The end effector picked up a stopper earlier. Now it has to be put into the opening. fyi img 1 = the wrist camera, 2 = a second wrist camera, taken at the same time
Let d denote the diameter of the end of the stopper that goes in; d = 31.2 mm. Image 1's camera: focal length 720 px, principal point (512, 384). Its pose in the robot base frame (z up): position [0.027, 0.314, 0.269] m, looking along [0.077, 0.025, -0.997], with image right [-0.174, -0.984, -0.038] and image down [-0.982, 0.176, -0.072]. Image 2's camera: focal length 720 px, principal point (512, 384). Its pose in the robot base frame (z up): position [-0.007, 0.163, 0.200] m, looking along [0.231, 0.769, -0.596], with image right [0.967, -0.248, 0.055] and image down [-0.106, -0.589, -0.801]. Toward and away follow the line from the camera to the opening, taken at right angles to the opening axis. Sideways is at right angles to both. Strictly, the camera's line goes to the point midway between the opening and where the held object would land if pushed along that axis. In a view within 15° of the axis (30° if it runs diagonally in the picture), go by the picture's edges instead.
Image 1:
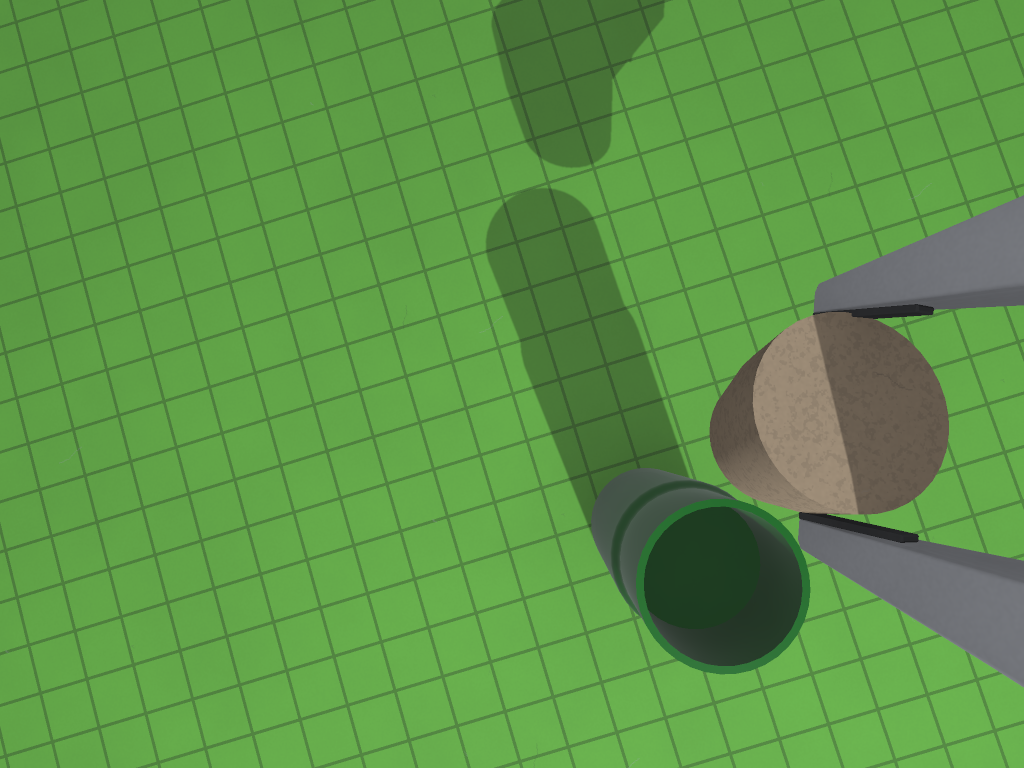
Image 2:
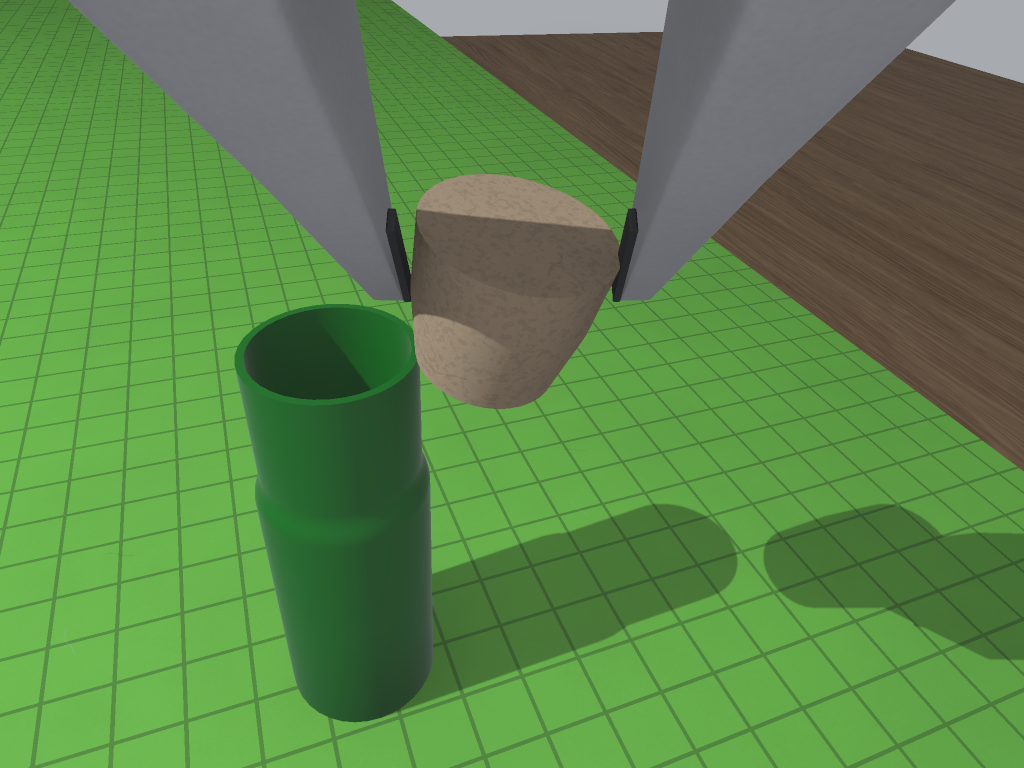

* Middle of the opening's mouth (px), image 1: (722, 585)
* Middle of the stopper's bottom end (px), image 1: (772, 437)
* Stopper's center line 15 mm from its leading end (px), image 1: (811, 423)
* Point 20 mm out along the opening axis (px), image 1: (752, 609)
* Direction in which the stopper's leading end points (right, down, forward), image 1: [-0.11, 0.23, 0.97]
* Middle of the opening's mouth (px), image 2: (329, 349)
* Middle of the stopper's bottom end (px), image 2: (485, 356)
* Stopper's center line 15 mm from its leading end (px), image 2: (503, 292)
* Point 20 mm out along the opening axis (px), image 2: (318, 255)
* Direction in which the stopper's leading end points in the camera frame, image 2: [-0.23, 0.69, 0.68]
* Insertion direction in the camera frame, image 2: [-0.06, 0.80, 0.60]
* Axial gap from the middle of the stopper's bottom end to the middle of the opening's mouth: 4.7 mm
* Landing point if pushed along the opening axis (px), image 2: (484, 377)
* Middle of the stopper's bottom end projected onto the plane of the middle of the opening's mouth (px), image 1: (765, 437)

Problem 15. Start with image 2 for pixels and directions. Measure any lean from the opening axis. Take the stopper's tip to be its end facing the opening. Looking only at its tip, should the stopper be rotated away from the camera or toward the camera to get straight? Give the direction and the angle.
Toward the camera, 9°

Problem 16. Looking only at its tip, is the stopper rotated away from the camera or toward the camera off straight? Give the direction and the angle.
Away from the camera, 9°

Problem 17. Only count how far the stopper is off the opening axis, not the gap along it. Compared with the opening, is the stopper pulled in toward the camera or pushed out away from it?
Pulled in

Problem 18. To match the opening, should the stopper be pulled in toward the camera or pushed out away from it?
Pushed out

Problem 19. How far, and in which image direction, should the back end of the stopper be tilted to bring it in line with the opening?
9° to the left
